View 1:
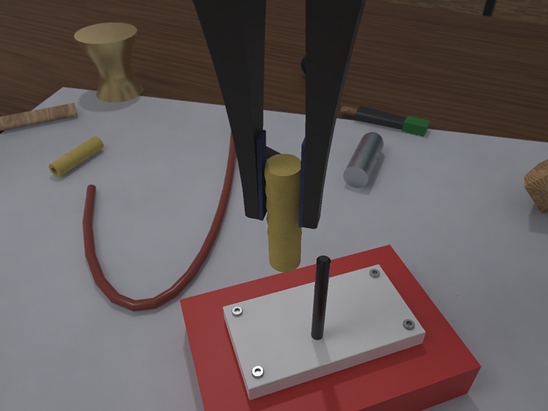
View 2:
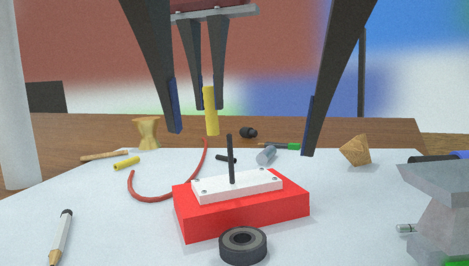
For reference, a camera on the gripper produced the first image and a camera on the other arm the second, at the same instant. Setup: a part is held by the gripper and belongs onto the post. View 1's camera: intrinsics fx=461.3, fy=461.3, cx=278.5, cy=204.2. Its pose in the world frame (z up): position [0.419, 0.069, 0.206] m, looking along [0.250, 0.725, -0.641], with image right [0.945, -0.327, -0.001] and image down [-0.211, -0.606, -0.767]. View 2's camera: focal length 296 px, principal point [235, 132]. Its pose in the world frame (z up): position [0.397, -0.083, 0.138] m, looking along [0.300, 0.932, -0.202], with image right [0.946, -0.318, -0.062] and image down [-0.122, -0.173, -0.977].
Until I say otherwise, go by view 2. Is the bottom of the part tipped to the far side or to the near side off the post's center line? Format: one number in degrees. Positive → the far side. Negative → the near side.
3
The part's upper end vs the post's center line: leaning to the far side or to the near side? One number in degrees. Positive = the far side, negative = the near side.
-3
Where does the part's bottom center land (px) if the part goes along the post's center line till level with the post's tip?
[213, 134]
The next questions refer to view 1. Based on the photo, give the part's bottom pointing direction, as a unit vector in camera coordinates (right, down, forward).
[0.02, 0.74, 0.68]
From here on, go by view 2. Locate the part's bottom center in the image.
[213, 134]
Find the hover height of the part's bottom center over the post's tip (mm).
0.4
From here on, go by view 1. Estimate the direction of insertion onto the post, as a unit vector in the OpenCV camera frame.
[0.00, 0.77, 0.64]
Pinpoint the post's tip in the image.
[323, 258]
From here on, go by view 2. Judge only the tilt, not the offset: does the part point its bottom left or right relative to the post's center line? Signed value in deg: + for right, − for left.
1
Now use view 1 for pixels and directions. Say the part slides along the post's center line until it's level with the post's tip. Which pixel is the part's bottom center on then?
[284, 261]
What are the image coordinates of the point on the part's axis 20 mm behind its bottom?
[284, 221]
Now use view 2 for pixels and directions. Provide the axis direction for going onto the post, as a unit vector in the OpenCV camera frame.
[0.06, 0.98, 0.20]
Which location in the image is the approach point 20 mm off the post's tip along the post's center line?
[227, 112]
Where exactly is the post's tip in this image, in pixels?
[229, 133]
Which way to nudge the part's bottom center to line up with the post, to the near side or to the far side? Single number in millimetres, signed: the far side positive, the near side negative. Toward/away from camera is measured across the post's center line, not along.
0.3
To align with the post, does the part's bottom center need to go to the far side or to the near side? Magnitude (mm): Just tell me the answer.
0.3 mm to the far side
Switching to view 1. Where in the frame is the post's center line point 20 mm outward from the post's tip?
[327, 218]
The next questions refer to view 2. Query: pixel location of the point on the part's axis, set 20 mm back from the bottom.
[211, 113]
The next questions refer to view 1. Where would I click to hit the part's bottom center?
[284, 260]
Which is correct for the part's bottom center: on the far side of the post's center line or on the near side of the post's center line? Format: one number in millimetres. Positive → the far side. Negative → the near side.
-2.5
